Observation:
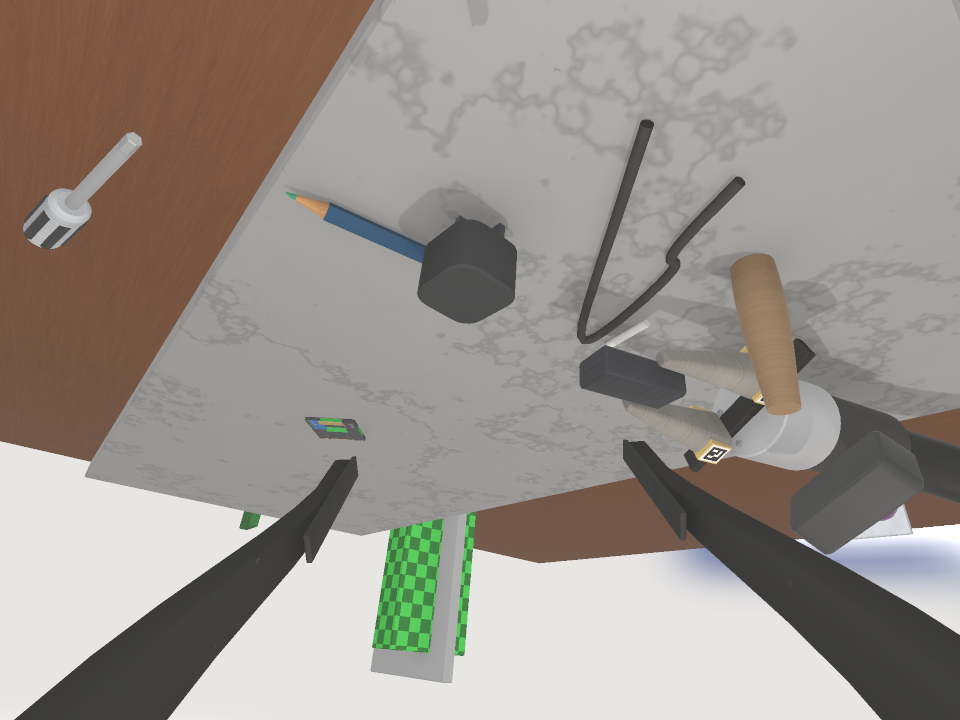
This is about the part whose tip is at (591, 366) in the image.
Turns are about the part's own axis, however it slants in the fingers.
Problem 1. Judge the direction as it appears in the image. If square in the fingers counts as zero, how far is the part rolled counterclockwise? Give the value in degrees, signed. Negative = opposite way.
-24.5
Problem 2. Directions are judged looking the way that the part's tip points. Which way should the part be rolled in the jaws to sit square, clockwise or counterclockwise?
clockwise
